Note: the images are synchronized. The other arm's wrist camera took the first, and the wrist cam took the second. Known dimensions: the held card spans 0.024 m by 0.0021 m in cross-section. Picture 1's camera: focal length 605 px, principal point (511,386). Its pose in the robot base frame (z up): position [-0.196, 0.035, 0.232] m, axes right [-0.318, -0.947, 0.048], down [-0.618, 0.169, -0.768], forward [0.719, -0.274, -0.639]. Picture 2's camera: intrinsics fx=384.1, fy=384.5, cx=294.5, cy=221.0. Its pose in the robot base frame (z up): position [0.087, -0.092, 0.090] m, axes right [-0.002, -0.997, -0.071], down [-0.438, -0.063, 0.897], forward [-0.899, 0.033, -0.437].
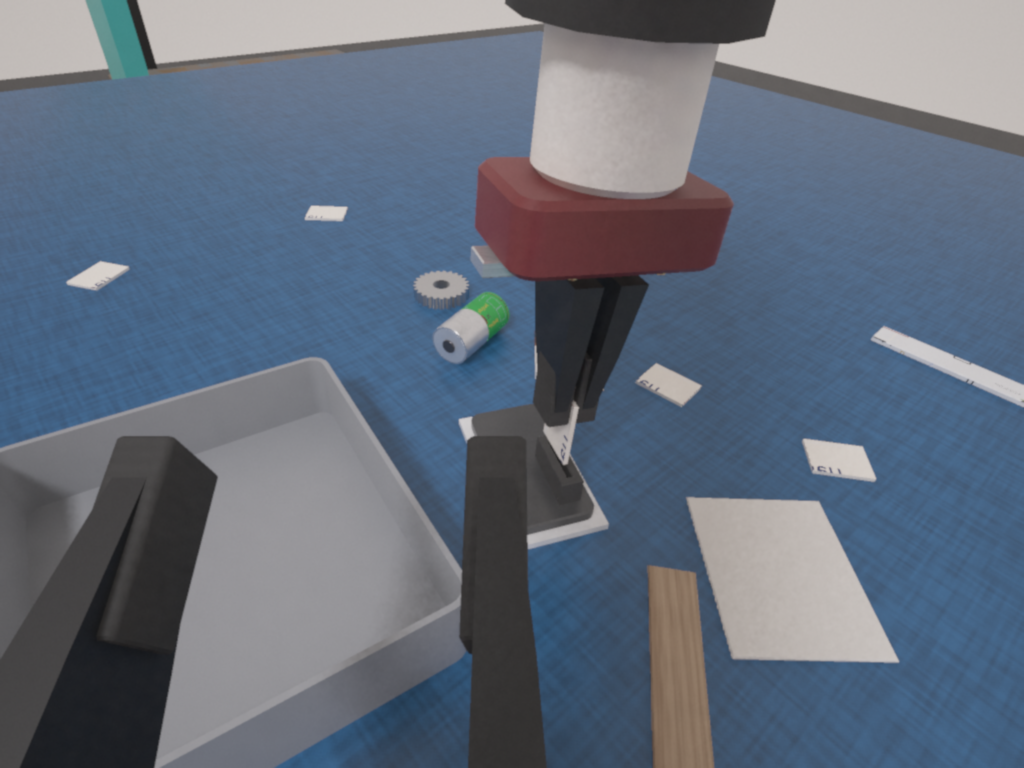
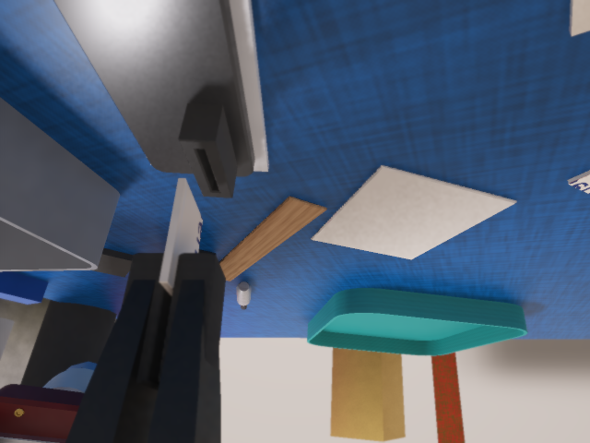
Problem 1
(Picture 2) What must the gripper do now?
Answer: Tilt the held card's rear end 3° to the left and 5° away from the viewer, pivoting on its leading end. Move the held card 0.0033 m to the right and 0.0026 m toward the viewer. Then guide it straight in.
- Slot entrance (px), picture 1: (559,457)
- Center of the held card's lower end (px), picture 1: (555,447)
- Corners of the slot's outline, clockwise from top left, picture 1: (547,440), (552,439), (572,476), (567,477)
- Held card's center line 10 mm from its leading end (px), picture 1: (558,430)
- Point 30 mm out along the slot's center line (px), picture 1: (566,410)
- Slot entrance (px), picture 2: (208,172)
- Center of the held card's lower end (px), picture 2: (191,200)
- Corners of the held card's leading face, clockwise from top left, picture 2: (178,177), (185,177), (202,219), (196,219)
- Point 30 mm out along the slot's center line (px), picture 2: (190,260)
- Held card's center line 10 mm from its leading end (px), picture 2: (187,227)
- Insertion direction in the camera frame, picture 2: [0.07, -0.90, 0.44]
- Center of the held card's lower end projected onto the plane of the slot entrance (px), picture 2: (197,174)
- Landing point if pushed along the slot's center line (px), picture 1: (553,461)
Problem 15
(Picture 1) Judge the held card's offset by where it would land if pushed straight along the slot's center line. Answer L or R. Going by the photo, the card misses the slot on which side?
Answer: L
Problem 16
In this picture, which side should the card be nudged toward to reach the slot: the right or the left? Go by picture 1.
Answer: It should be nudged toward the right.
